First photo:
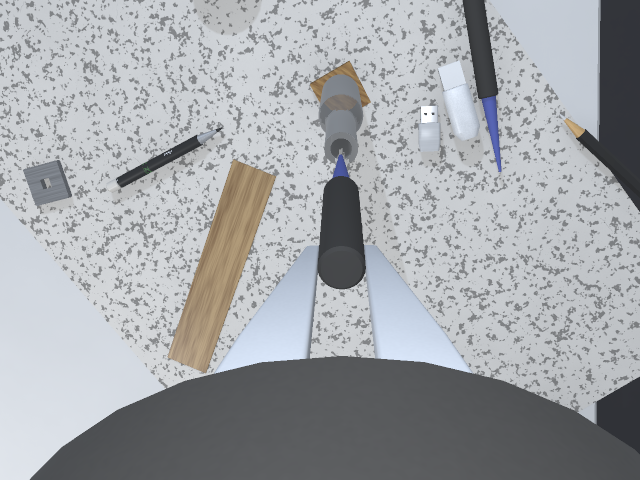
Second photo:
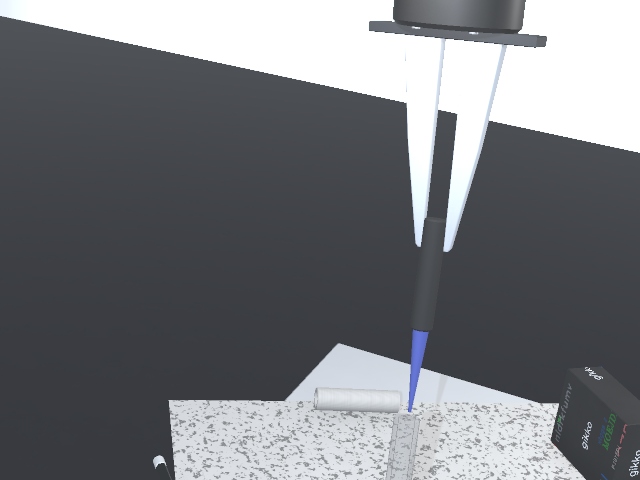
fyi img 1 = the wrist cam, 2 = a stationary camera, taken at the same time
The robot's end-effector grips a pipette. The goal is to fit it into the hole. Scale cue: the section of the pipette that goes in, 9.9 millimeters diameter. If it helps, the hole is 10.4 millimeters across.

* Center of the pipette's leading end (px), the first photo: [340, 156]
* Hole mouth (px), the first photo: [341, 149]
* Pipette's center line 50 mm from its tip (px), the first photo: [341, 189]
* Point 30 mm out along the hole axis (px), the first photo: [341, 166]
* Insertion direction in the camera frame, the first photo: [0.03, -0.42, 0.91]
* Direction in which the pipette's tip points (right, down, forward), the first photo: [0.03, -0.42, 0.91]
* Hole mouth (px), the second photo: [407, 418]
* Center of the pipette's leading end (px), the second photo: [409, 411]
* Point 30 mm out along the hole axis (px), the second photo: [413, 371]
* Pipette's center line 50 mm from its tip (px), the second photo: [420, 334]
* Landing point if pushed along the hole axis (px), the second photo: [408, 417]
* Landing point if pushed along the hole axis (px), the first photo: [340, 154]

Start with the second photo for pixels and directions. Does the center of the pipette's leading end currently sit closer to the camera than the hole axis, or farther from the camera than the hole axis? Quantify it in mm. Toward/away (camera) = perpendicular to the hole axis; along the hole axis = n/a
Farther, 2 mm

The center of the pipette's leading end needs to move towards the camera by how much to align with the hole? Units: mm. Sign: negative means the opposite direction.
2

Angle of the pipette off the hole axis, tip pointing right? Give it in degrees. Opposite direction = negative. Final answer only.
0

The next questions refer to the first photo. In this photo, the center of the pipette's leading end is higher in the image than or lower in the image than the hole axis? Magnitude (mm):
Lower, 3 mm

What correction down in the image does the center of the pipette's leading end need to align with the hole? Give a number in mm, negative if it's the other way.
-3
